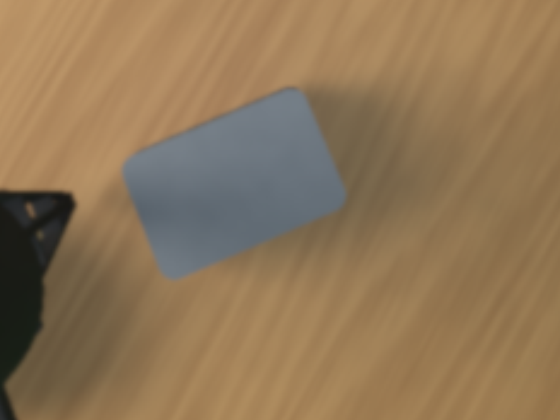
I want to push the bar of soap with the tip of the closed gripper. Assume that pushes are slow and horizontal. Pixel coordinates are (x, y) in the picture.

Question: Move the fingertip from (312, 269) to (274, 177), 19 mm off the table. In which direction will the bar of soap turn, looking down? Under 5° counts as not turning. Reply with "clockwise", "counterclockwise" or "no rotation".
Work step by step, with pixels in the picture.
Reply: In the picture, it goes mostly up.
The center of mass is at (235, 178).
The push's line passes right of the center of mass.
Pushing up, right of the center of mass, turns it counterclockwise.
Answer: counterclockwise
